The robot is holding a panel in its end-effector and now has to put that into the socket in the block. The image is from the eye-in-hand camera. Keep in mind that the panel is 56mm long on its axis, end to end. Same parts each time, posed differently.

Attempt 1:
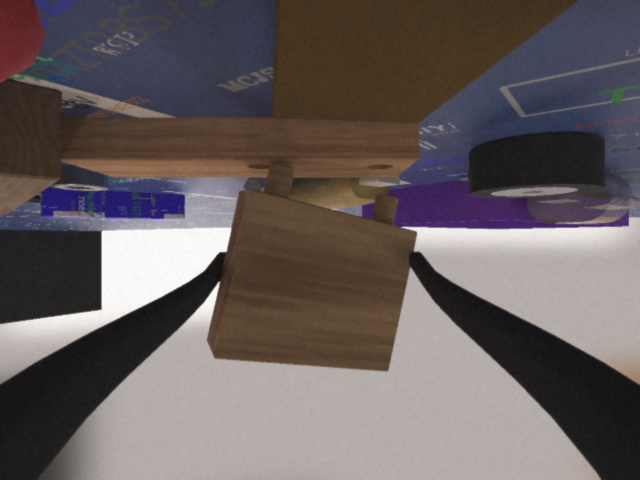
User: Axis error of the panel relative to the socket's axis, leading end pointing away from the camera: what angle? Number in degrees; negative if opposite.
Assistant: 1

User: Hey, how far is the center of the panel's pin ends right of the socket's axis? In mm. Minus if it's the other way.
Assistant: 6

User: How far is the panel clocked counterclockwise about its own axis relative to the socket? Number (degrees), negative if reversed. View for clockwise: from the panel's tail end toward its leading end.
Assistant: -24

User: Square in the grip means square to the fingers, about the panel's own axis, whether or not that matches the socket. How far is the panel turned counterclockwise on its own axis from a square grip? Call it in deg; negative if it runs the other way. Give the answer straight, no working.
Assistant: -24

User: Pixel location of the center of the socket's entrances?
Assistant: [320, 166]

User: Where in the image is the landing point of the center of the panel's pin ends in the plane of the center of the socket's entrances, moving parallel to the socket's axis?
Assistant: [338, 166]

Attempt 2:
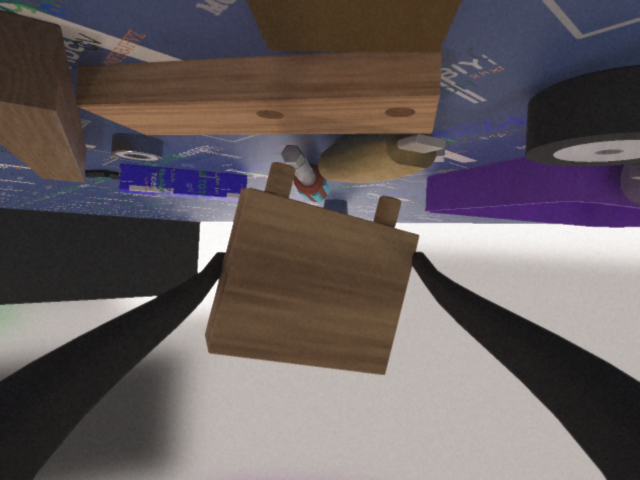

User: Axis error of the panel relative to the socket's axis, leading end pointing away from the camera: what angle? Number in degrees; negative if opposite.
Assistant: 0

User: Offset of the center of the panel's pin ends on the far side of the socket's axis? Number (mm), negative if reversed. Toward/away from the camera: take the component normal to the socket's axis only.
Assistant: 12

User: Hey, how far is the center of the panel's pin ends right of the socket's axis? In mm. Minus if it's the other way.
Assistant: 3

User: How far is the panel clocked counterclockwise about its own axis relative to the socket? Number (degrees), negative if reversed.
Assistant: -33

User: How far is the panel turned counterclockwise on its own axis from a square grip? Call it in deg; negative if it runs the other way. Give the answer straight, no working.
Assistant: -20

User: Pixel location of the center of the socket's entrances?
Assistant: [332, 113]

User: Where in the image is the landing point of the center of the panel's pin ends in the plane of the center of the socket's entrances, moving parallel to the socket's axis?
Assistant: [343, 126]

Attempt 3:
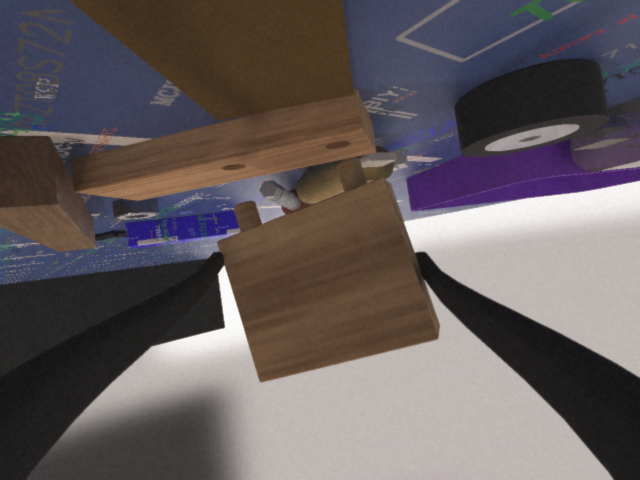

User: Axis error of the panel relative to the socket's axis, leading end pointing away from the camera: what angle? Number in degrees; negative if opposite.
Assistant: 3

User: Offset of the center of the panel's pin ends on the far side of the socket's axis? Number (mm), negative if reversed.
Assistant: -6

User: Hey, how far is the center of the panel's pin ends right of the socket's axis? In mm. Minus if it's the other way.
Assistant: 2

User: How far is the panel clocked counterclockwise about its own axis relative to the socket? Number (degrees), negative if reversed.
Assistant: 4

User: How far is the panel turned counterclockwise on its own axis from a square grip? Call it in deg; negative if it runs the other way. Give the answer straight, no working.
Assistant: 19

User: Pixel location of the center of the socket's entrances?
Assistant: [284, 156]

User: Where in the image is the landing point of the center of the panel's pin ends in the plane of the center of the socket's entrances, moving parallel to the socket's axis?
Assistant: [288, 151]

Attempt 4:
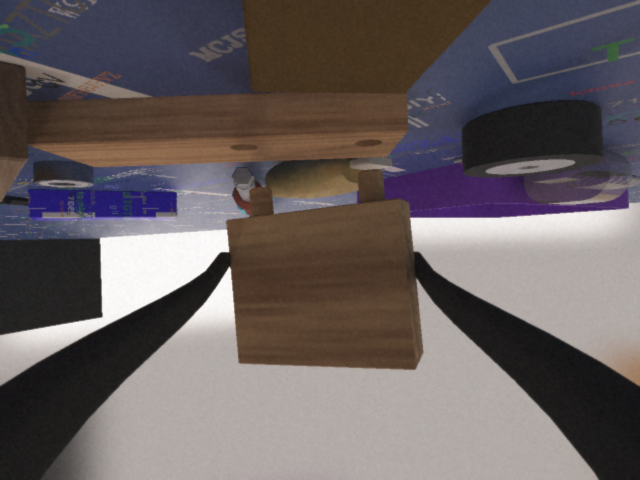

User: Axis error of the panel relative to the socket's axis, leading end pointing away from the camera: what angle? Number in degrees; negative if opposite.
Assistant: 0

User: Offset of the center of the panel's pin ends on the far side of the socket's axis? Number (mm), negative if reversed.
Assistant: 5

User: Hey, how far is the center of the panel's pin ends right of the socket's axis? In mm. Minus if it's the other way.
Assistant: 1

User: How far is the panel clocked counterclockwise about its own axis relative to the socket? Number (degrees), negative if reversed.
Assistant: 22

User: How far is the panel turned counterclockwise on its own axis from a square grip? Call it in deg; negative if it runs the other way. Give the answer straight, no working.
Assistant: 22

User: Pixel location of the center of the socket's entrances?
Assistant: [306, 145]

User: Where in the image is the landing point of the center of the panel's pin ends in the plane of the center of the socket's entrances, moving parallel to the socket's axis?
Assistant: [310, 149]

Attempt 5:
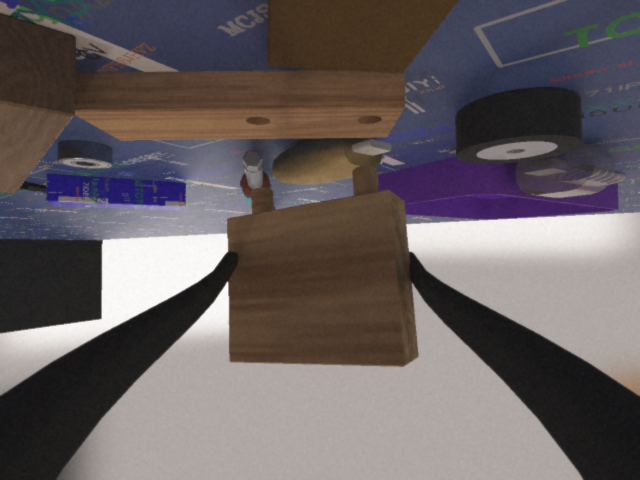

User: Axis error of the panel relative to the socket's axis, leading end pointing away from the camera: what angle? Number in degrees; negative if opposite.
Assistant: 7

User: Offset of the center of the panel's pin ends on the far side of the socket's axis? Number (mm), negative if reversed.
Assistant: -4

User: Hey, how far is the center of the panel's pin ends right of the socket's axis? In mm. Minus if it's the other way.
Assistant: -1

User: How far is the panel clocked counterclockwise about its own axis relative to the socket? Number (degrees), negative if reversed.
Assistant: 27

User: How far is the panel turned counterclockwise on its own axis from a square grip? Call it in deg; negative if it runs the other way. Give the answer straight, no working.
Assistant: 27

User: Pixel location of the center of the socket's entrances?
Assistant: [313, 120]

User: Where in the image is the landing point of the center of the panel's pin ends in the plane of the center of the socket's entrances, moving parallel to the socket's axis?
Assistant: [309, 115]

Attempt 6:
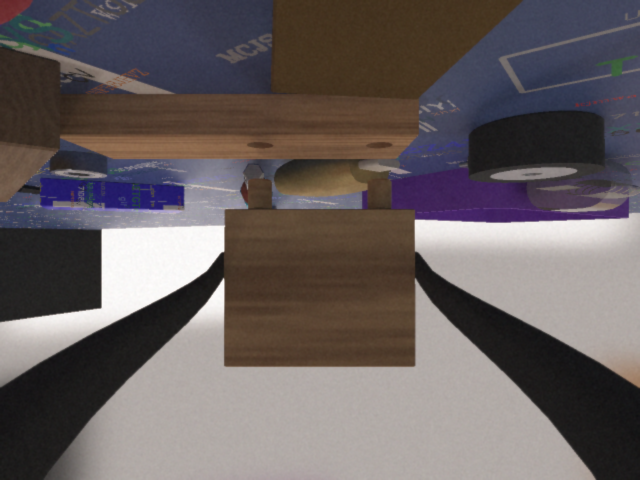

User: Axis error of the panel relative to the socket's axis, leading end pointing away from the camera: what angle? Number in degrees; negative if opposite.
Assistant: 0

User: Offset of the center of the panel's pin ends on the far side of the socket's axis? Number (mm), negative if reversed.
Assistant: 0

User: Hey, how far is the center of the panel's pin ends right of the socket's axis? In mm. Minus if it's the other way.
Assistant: 0

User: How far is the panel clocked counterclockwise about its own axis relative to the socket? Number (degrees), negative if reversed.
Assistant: 0

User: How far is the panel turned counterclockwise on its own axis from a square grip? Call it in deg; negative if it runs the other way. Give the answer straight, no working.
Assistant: 0

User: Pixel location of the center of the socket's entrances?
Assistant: [319, 145]

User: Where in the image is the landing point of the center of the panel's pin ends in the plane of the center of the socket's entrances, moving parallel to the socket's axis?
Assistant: [319, 145]

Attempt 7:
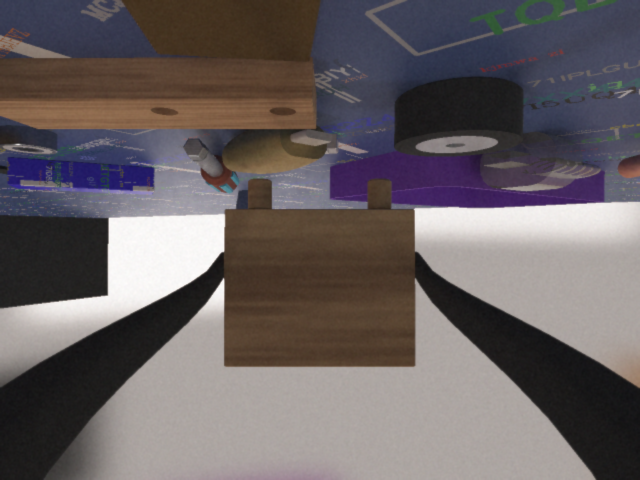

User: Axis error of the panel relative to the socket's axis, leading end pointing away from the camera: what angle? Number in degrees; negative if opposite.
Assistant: 1

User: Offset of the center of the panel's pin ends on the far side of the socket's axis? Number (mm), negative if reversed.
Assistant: -4

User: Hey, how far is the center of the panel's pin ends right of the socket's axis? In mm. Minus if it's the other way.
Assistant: 30

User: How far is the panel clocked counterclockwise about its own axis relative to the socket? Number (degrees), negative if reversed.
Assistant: -2

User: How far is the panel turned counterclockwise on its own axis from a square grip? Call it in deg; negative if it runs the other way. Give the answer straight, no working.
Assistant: 0

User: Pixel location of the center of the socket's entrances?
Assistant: [223, 111]

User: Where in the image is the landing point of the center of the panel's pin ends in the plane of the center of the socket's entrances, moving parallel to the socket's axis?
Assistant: [320, 111]

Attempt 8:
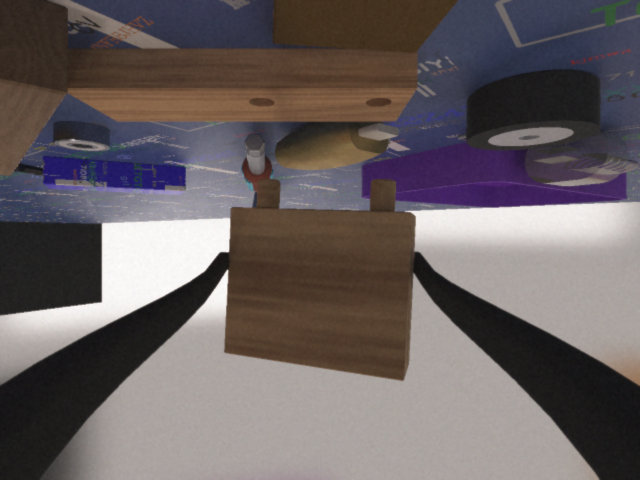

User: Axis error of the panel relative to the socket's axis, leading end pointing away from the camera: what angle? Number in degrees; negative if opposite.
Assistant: -1

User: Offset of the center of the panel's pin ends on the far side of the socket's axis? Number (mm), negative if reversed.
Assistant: -3

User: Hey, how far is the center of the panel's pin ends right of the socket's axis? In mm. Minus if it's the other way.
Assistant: 1

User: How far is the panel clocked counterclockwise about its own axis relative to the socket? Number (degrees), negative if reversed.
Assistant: 18

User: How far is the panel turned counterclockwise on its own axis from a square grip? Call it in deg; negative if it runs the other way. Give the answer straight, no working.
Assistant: 18

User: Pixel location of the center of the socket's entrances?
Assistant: [320, 102]

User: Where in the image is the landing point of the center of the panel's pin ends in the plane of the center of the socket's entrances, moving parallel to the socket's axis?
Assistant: [323, 99]
